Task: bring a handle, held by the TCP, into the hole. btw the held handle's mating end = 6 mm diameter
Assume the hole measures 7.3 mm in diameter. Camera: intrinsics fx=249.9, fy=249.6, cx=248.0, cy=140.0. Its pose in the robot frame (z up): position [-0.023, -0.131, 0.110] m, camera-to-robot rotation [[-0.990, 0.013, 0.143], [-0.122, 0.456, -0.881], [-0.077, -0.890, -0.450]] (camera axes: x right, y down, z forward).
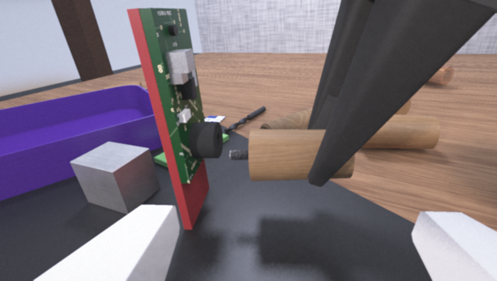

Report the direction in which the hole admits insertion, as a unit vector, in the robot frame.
[1.00, 0.00, 0.00]
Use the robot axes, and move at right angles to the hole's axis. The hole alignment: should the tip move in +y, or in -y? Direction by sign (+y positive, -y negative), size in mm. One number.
0.9
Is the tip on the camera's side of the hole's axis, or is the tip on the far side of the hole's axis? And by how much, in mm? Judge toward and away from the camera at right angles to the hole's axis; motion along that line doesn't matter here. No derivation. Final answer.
5.7 mm to the far side
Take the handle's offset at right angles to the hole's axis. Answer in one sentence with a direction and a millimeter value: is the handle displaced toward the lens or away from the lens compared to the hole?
It is displaced 5.7 mm away from the lens.
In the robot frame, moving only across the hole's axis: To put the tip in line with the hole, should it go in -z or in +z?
+z
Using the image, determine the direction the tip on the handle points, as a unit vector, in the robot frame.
[1.00, 0.01, -0.01]
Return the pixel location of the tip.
(230, 155)
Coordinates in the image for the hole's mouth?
(218, 140)
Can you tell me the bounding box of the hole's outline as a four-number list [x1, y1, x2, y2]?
[217, 133, 220, 146]
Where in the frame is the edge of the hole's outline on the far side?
(220, 140)
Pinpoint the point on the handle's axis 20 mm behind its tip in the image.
(265, 154)
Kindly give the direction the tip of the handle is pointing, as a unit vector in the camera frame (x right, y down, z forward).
[-0.99, 0.02, 0.14]
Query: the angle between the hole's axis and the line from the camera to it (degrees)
75
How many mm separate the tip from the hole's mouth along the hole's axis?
5.4 mm
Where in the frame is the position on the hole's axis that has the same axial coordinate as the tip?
(228, 139)
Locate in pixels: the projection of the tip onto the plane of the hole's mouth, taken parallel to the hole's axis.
(221, 155)
